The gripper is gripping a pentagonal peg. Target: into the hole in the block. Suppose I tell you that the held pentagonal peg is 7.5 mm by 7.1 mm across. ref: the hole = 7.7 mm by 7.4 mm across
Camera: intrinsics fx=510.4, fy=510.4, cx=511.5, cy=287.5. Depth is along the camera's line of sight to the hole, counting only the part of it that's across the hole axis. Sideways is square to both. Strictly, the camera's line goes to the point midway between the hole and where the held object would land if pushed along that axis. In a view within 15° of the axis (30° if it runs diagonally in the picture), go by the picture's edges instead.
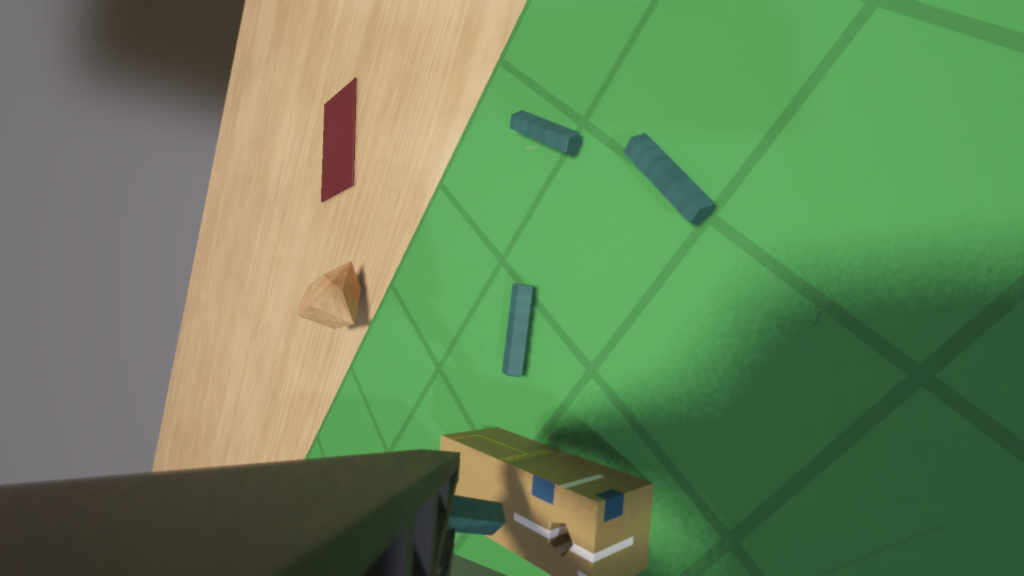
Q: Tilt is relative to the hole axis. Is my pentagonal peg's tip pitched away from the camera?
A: Yes.

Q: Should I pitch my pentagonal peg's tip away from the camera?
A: No.

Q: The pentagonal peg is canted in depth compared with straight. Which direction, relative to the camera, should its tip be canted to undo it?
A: Toward the camera

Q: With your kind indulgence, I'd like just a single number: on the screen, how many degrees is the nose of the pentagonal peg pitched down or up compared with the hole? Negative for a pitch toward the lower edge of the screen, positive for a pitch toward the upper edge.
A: -13°

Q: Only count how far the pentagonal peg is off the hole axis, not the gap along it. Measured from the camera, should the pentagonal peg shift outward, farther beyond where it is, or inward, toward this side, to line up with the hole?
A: Inward

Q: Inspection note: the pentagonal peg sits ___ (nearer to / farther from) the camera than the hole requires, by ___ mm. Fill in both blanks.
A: Farther from, 6.3 mm

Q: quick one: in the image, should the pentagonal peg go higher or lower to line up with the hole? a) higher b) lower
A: b
